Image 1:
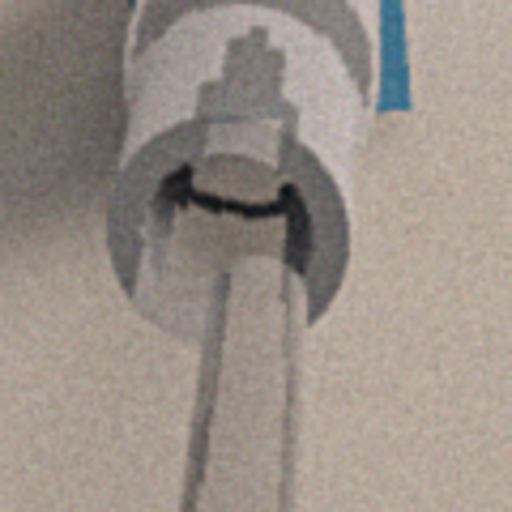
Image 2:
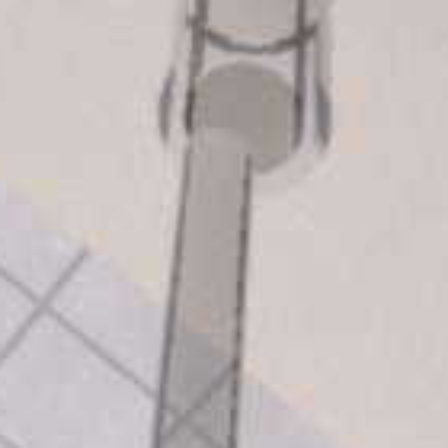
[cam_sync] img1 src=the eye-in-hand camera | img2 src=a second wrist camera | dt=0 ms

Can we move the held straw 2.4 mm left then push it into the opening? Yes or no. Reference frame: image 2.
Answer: No. That move goes the wrong way. Shift the held straw 2.4 mm right. Then guide it straight in.
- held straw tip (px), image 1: [258, 303]
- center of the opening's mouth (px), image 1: [228, 237]
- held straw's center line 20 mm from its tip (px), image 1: [247, 413]
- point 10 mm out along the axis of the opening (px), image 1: [222, 283]
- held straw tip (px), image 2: [218, 160]
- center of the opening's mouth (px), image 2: [244, 120]
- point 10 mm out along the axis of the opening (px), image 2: [242, 169]
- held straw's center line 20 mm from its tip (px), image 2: [209, 271]
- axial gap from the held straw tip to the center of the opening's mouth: 11.1 mm
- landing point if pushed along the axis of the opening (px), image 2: [222, 106]
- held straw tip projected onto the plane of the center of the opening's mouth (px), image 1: [263, 251]
